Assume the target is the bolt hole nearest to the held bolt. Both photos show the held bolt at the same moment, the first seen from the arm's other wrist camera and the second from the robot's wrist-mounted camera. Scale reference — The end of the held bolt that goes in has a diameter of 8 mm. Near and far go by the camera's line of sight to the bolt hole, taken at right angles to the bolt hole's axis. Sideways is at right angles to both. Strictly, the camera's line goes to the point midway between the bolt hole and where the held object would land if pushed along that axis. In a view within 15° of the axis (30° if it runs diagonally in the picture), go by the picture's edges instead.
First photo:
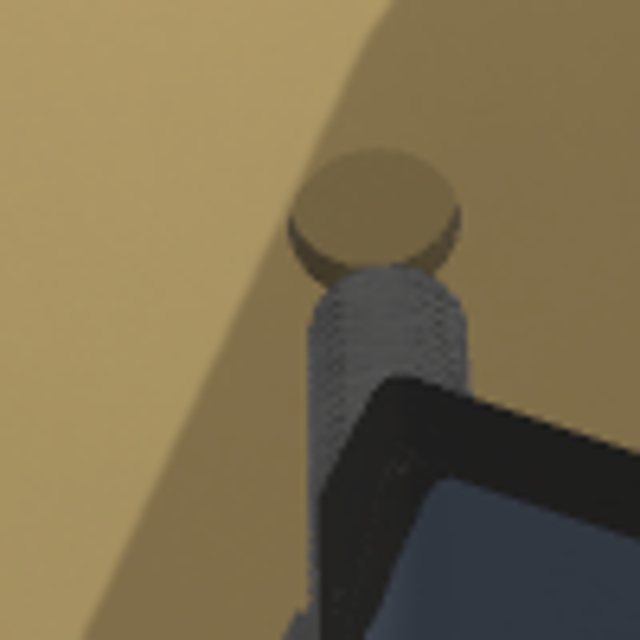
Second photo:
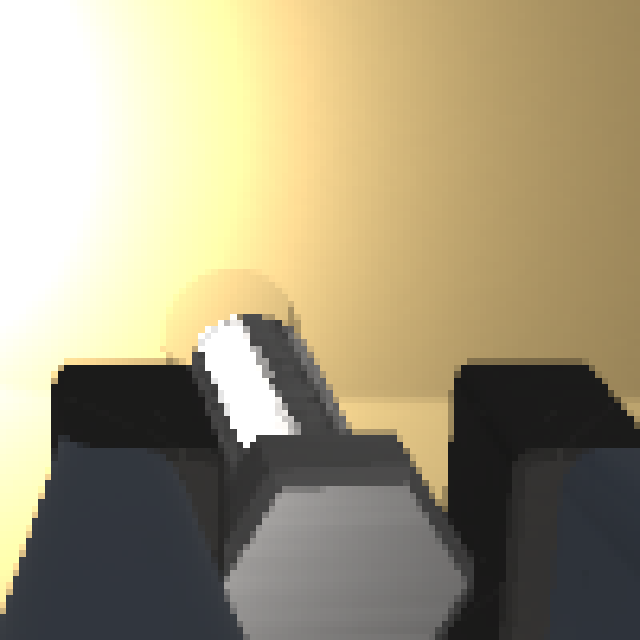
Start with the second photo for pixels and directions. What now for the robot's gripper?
It's lined up and straight, so guide it straight in.
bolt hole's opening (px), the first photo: [374, 224]
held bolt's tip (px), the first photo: [385, 328]
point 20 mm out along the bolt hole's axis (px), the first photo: [382, 436]
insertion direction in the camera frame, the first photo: [0.11, -0.65, 0.75]
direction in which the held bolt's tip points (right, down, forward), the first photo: [0.11, -0.65, 0.75]
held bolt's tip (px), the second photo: [249, 372]
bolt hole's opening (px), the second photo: [230, 332]
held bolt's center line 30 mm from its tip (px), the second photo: [322, 541]
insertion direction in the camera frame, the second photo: [0.00, -0.30, 0.95]
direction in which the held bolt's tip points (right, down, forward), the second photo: [0.00, -0.30, 0.95]
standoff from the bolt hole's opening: 10.1 mm
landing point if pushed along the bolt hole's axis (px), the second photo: [230, 326]
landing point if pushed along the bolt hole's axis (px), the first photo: [381, 227]
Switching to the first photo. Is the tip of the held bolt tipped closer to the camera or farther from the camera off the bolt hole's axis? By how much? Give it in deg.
0 deg
